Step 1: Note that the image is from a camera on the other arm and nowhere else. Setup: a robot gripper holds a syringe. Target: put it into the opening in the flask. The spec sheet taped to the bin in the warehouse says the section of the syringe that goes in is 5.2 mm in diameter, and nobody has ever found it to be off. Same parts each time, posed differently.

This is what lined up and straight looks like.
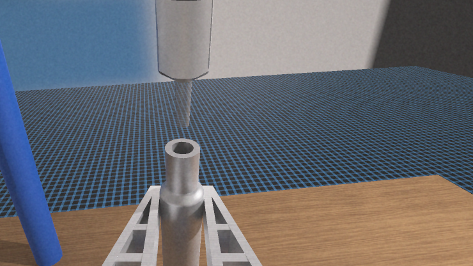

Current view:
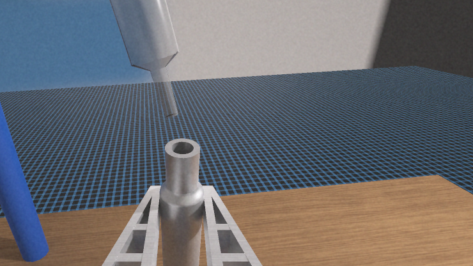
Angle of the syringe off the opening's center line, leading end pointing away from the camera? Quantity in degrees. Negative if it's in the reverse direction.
-12
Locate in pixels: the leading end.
[171, 115]
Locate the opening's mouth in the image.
[182, 147]
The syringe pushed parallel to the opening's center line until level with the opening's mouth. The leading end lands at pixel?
[172, 146]
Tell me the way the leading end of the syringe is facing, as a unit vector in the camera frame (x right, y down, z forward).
[0.27, 0.87, 0.40]

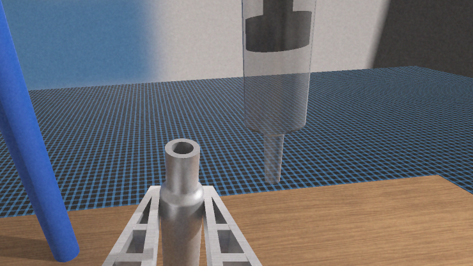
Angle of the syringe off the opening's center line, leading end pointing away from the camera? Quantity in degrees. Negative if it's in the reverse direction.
-4
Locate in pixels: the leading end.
[272, 179]
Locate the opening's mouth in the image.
[182, 147]
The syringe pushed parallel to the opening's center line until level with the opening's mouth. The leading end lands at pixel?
[270, 185]
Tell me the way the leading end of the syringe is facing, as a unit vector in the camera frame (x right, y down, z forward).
[0.13, 0.85, 0.50]

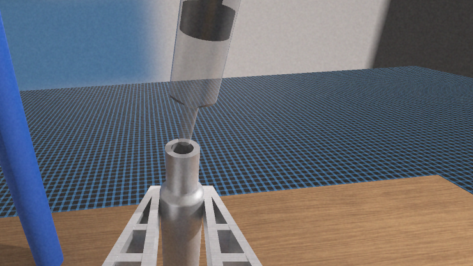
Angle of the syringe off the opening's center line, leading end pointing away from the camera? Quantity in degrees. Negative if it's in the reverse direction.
4
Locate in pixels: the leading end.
[184, 141]
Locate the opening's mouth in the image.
[182, 147]
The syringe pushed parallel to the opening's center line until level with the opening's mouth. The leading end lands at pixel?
[183, 146]
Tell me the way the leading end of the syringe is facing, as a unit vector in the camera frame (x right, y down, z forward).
[-0.14, 0.75, 0.65]

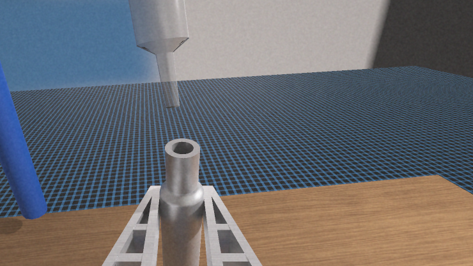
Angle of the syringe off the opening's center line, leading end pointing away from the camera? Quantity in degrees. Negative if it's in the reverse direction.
-19
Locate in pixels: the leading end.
[172, 106]
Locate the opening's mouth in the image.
[182, 147]
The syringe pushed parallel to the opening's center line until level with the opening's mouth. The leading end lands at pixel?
[173, 154]
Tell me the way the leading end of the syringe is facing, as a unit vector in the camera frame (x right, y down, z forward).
[0.14, 0.94, 0.30]

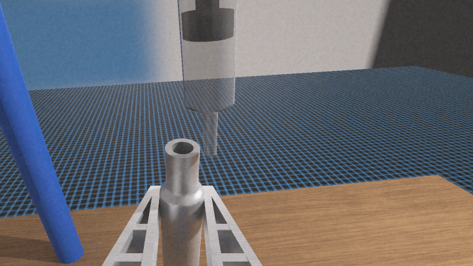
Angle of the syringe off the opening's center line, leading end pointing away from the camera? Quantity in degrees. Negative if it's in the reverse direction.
-3
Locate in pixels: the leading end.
[210, 153]
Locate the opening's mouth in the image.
[182, 147]
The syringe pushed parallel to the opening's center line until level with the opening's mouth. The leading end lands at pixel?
[210, 154]
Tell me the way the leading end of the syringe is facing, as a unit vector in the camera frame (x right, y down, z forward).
[0.07, 0.83, 0.55]

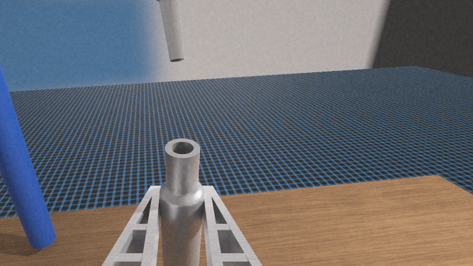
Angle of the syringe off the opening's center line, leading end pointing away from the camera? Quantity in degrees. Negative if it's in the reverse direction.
-6
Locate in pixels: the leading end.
[177, 60]
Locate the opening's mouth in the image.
[182, 147]
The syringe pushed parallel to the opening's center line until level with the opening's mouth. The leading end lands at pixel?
[177, 146]
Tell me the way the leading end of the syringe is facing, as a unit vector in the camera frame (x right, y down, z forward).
[0.14, 0.86, 0.50]

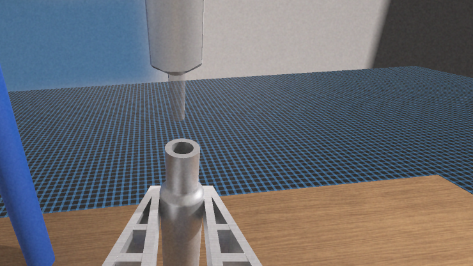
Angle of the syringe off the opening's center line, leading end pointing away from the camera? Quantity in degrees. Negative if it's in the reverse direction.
2
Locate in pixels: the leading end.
[177, 117]
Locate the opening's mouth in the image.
[182, 147]
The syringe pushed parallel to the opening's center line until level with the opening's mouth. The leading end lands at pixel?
[177, 147]
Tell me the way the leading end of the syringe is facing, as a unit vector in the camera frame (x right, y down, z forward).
[0.02, 0.78, 0.62]
